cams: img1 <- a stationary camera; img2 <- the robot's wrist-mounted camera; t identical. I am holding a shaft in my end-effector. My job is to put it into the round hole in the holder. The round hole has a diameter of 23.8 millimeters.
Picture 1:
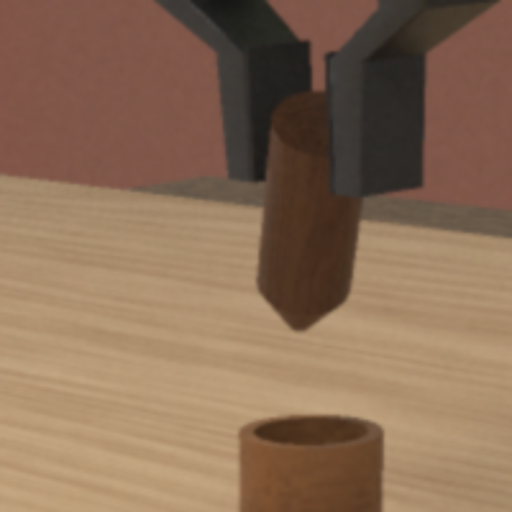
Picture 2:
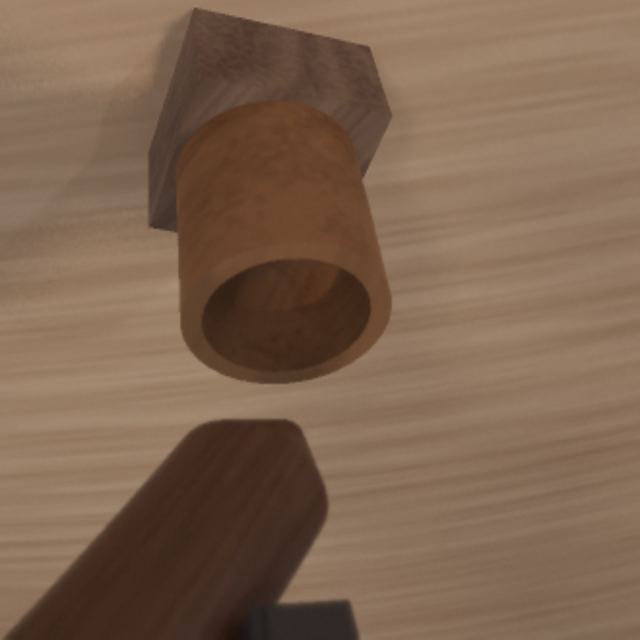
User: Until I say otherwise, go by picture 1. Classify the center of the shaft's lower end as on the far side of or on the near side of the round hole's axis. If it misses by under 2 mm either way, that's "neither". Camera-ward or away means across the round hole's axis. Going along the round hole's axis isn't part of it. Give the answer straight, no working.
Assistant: near side

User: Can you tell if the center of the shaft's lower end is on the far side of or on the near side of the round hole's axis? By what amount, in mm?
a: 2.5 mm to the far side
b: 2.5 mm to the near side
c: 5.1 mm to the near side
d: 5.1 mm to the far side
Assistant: c

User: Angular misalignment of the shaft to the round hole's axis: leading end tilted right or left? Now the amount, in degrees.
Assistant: left, 5.2 degrees

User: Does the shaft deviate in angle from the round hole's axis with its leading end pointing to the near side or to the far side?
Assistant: far side

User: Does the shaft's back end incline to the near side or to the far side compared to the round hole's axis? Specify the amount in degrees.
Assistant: near side, 32.6 degrees
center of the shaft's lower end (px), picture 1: (298, 324)
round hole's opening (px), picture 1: (310, 431)
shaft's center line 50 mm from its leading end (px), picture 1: (322, 127)
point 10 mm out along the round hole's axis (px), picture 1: (310, 383)
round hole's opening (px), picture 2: (286, 318)
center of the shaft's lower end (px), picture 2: (287, 434)
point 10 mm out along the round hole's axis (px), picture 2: (294, 374)
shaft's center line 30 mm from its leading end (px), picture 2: (170, 595)
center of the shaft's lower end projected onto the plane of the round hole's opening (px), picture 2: (270, 294)
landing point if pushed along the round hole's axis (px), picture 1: (299, 437)

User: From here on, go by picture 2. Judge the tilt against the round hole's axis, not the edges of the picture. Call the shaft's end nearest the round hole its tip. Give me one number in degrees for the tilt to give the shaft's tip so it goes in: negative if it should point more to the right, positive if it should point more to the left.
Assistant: +25.3°

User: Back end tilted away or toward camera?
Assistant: toward
